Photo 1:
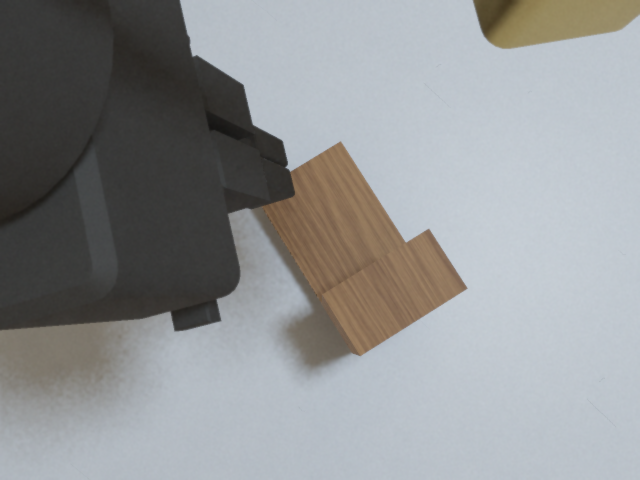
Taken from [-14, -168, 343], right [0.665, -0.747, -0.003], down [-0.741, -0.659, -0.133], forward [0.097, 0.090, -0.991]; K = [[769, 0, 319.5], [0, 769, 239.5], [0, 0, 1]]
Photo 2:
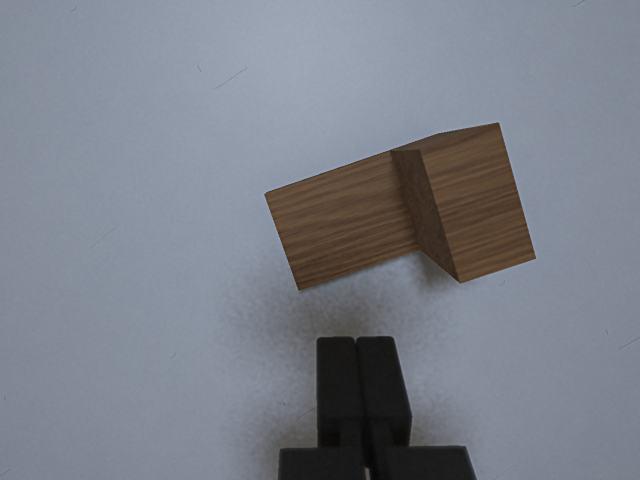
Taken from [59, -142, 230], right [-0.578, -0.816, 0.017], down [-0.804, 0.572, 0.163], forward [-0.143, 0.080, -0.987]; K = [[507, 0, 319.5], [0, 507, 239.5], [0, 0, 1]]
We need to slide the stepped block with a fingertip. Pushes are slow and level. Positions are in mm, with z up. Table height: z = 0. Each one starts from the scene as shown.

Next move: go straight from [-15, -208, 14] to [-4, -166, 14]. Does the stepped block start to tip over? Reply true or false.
false

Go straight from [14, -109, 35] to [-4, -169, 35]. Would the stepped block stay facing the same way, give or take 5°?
No

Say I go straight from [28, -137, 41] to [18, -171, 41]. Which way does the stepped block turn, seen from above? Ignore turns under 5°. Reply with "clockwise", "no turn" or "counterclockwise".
no turn
